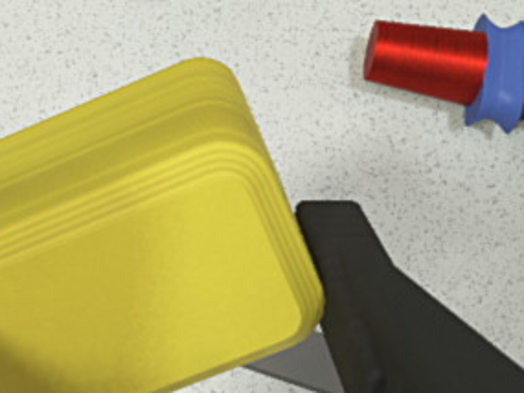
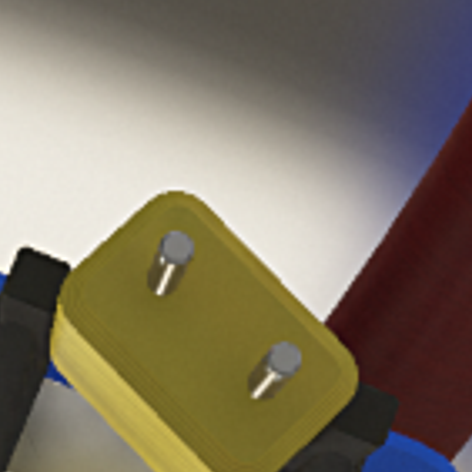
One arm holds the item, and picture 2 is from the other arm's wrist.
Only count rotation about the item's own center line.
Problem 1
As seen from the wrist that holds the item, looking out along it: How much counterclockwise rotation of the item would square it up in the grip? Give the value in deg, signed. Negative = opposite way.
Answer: -25
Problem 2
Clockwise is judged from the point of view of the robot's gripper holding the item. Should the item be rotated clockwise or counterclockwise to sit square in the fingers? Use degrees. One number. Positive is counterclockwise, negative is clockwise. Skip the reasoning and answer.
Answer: -25
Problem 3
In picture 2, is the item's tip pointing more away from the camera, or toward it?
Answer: Toward
